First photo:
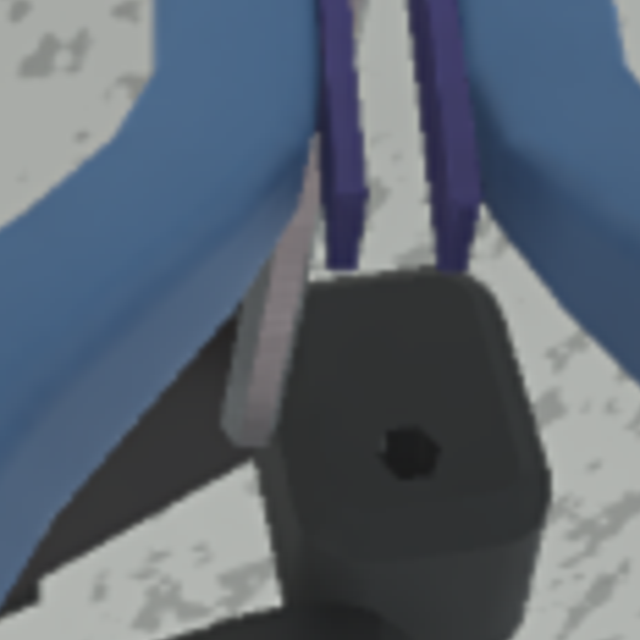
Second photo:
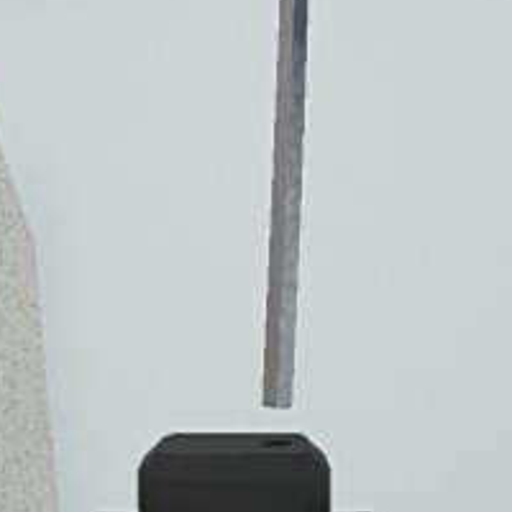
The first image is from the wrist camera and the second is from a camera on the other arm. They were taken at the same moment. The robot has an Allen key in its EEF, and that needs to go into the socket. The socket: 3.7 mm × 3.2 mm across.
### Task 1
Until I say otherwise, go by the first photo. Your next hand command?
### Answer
Swing the Allen key's back end 5° left and 2° away from the camera, pivoting on its tip. Twist it 3° counterclockwise, as seen from its back end. Move the Allen key 9.2 mm right and 2.6 mm away from the camera. Then push it straight in.
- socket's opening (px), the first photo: (409, 453)
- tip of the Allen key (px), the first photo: (248, 425)
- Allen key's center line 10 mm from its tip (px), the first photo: (267, 333)
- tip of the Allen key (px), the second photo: (277, 406)
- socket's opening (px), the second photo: (275, 443)
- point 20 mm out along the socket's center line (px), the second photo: (273, 246)
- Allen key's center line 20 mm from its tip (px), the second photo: (286, 188)
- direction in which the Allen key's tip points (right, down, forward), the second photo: [-0.05, 0.98, -0.18]
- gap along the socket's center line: 5.4 mm
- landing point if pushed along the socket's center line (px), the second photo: (277, 463)
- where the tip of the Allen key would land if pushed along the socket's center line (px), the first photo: (246, 474)
